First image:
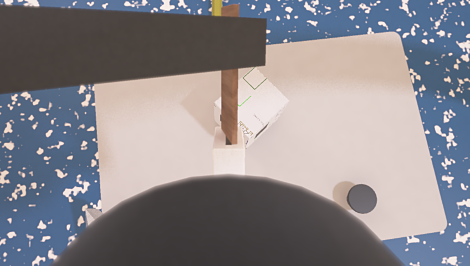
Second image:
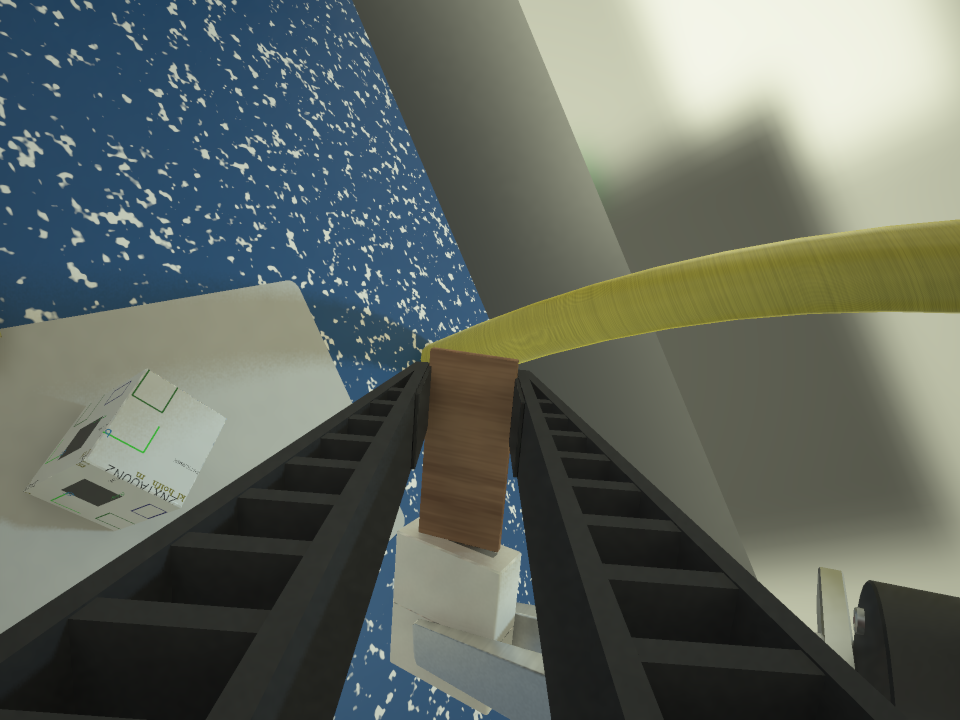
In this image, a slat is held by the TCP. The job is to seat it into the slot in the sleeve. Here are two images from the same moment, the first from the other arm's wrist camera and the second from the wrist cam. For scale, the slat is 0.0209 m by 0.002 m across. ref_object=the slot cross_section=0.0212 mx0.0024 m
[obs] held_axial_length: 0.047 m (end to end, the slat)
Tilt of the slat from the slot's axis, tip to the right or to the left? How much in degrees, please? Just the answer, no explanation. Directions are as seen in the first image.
0.1° left
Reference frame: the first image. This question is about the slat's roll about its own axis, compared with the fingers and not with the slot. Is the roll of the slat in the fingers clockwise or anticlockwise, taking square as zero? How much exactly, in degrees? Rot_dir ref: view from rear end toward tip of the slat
18.5° clockwise
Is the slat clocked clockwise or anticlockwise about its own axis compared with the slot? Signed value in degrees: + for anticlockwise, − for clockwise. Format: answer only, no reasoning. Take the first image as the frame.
+11.7
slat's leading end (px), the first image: (228, 136)
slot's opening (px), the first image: (228, 136)
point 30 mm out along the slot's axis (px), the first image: (229, 56)
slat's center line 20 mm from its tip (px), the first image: (229, 83)
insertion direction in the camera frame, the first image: [-0.01, 0.96, 0.28]
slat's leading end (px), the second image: (458, 540)
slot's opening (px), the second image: (458, 541)
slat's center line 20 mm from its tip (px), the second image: (464, 464)
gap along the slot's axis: 0.2 mm
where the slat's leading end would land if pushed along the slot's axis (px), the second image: (458, 541)
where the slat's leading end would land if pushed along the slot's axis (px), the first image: (228, 136)
